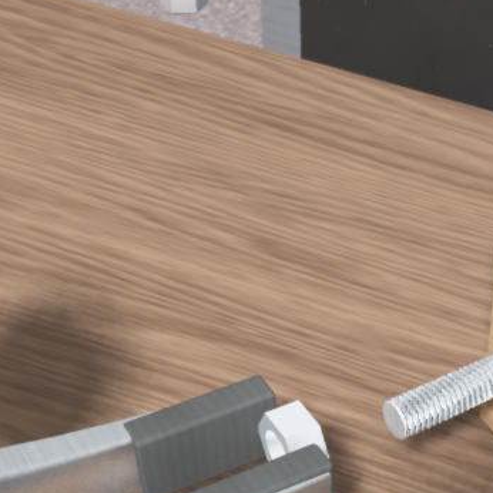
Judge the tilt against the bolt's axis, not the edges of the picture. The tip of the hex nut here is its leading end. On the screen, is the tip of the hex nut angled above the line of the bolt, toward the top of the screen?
No

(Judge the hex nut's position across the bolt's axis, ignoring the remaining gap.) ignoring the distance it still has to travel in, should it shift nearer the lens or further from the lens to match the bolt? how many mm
nearer the lens, 3 mm

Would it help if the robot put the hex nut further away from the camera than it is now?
No

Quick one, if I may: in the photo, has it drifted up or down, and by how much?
Up, 4 mm
